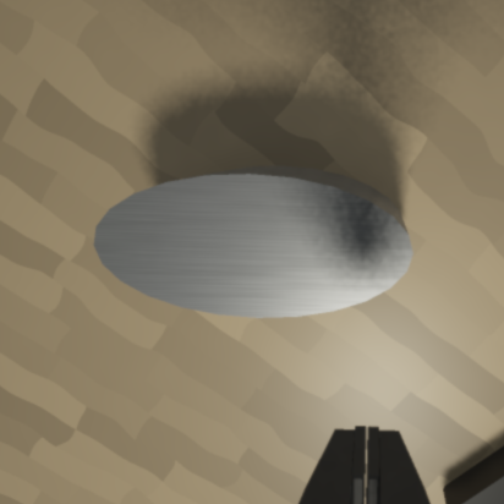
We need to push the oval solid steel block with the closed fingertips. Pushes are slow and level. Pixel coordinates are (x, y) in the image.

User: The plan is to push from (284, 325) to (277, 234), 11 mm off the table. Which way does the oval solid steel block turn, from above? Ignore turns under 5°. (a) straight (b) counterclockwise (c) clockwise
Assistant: a
